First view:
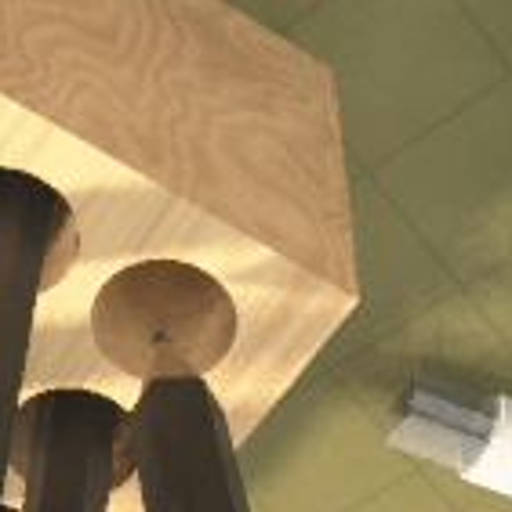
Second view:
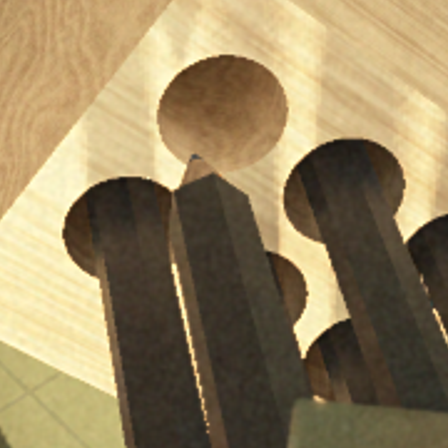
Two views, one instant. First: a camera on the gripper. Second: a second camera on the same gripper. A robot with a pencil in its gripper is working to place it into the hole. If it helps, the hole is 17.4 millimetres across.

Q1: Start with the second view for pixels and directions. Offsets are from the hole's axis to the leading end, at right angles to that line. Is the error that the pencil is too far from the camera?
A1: No
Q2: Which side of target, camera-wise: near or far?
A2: Near.
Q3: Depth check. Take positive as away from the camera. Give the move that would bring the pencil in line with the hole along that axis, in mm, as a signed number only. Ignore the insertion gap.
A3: +1.6
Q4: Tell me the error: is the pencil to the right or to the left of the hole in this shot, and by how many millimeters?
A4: To the left, 5.0 millimeters
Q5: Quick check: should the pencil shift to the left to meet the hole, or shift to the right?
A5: It should shift to the right.
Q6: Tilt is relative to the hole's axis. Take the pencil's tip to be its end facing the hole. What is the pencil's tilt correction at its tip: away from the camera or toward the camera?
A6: The tip needs 8° toward the camera.
